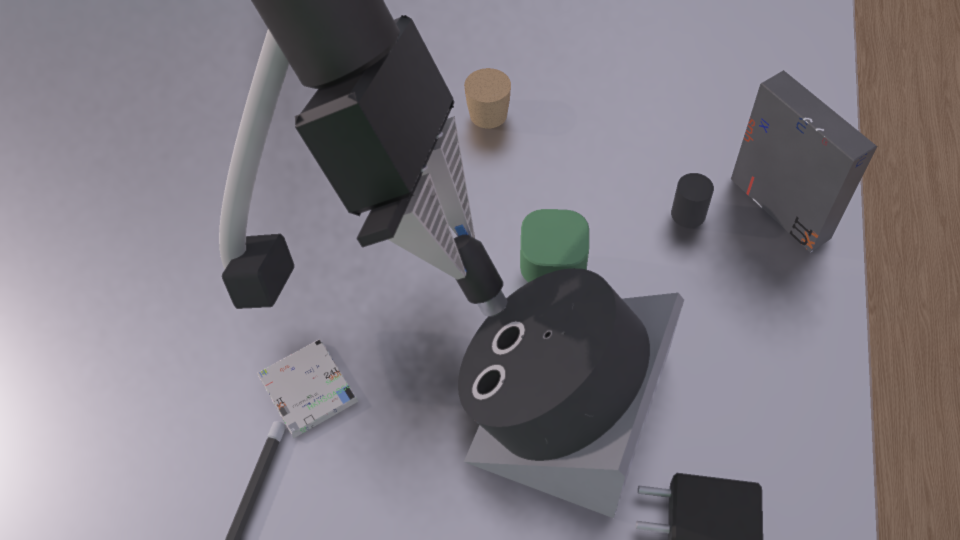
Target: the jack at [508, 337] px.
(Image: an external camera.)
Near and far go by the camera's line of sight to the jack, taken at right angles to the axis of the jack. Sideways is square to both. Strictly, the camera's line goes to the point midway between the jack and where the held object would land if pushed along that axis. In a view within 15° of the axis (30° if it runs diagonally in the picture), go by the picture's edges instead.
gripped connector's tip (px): (496, 309)
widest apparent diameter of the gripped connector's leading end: 20 px
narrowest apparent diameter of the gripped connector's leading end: 10 px
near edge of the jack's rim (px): (514, 343)
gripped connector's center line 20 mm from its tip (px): (480, 282)
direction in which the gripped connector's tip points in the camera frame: [0.43, 0.77, 0.47]
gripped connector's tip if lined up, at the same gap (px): (500, 329)
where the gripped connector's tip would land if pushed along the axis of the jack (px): (504, 317)
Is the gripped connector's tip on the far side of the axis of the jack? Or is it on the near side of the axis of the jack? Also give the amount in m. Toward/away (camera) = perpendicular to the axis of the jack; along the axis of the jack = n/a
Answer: far side, 0.0163 m
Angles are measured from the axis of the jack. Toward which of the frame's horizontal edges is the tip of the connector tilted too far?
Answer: Toward the bottom edge
